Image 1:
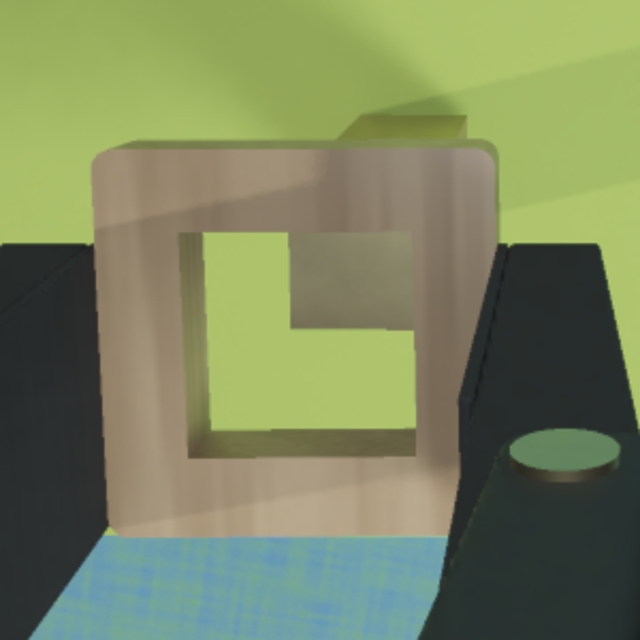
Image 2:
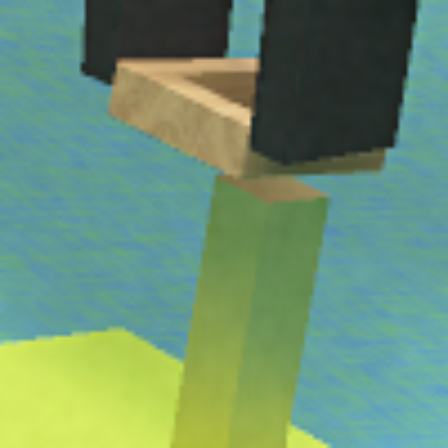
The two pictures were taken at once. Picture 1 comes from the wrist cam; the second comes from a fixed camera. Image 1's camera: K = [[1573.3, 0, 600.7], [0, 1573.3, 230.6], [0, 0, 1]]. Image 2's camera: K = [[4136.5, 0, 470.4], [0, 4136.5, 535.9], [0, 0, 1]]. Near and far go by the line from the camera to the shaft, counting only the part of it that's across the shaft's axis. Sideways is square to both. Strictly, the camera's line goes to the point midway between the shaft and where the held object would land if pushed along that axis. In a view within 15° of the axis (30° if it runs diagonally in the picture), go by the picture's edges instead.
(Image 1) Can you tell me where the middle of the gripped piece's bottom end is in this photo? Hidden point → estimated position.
[315, 324]

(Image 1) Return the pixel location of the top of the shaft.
[361, 259]

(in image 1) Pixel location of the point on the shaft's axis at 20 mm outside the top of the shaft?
[323, 325]

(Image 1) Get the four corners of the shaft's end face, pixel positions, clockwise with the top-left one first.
[287, 187], [433, 189], [434, 330], [290, 329]

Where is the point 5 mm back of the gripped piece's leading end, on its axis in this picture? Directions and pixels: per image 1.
[304, 338]

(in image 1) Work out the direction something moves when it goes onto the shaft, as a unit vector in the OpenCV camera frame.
[-0.03, -0.20, 0.98]

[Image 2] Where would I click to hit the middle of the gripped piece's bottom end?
[245, 143]

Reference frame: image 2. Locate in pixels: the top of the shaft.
[272, 186]

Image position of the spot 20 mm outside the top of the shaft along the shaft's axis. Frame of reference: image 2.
[296, 45]

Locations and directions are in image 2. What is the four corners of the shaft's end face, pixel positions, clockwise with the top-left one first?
[215, 175], [277, 169], [330, 196], [268, 203]

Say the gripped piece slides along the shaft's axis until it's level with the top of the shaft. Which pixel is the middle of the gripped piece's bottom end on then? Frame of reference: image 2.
[238, 181]

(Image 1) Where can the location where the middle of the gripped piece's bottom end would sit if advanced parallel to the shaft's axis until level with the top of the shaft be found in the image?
[326, 306]

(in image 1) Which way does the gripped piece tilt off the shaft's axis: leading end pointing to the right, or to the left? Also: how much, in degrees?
right, 2°

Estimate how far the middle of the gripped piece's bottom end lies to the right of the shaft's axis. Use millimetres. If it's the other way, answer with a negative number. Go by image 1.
-0.6

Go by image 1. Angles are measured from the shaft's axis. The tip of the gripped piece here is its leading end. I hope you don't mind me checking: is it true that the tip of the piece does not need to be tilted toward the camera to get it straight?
No

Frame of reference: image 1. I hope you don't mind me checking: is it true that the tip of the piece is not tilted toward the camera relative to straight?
Yes

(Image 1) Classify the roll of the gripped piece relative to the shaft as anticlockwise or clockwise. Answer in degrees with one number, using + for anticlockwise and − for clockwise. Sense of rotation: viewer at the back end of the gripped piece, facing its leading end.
1

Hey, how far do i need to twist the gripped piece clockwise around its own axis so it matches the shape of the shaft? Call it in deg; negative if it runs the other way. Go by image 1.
1

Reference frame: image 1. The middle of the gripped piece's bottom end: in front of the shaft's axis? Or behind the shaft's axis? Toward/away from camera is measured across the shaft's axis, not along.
behind

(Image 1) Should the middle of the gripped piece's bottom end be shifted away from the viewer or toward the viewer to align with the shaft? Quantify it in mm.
toward, 4.6 mm
